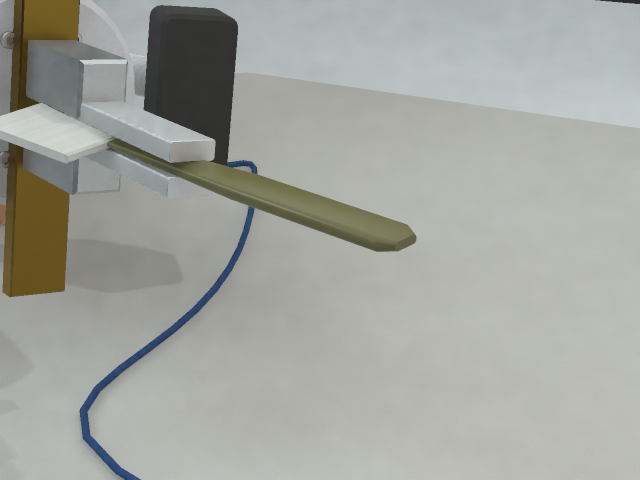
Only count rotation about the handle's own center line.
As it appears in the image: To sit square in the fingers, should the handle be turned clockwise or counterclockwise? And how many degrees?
clockwise, 12.6 degrees
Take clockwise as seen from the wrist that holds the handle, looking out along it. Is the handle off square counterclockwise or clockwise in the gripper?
clockwise
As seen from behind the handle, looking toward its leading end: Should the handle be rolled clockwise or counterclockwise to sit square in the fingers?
counterclockwise
